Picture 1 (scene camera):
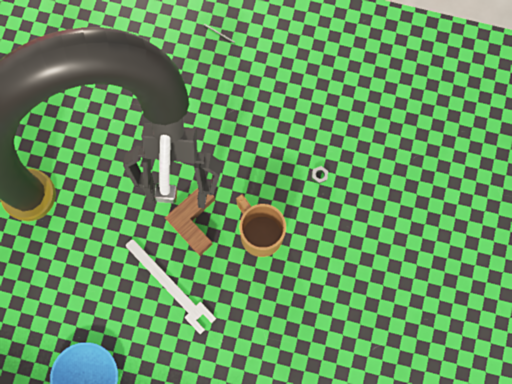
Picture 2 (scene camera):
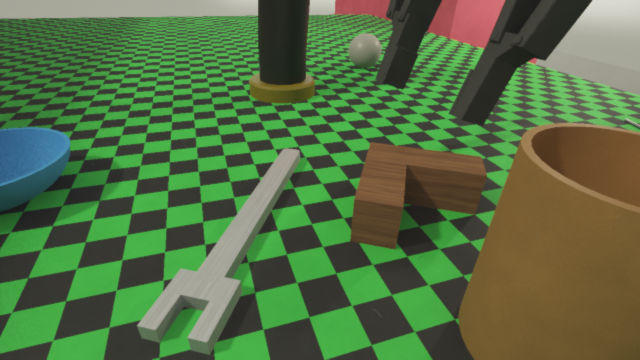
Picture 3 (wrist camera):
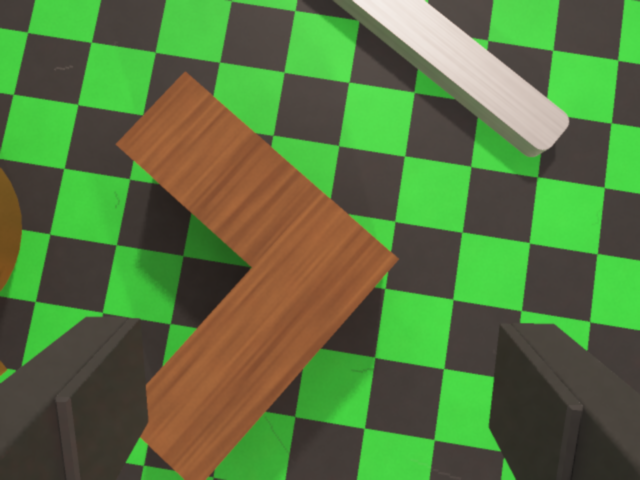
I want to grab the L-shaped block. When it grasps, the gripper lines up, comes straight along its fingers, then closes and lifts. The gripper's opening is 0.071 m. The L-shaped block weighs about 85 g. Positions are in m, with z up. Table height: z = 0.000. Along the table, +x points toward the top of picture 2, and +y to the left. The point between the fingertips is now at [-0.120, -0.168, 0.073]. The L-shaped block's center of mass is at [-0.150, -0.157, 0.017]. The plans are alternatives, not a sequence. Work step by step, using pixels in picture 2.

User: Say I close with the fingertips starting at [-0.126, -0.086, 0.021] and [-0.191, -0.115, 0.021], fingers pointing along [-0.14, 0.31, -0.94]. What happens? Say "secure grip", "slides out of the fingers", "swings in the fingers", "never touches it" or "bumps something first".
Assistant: Open fingertips: [311, 163] and [353, 214]
Their height above the table: 0.021 m
Way in: a finger hits the L-shaped block at [388, 201].
Answer: bumps something first

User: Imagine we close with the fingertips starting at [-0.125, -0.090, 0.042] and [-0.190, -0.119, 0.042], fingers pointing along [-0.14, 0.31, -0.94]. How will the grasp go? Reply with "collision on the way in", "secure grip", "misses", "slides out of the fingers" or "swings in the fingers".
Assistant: Open fingertips: [316, 138] and [363, 185]
Their height above the table: 0.042 m
Way in: clear.
Between the pads: nothing. They close 0.004 m short of it.
Answer: misses

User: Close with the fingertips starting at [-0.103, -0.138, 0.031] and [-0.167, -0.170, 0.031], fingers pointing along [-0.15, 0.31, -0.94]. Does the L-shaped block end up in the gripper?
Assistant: Open fingertips: [373, 141] and [431, 182]
Their height above the table: 0.031 m
Way in: clear.
The fingers overlap it by 0.007 m from their tips.
They meet a corner or a slope.
That's too steep for friction to hold.
Answer: No.
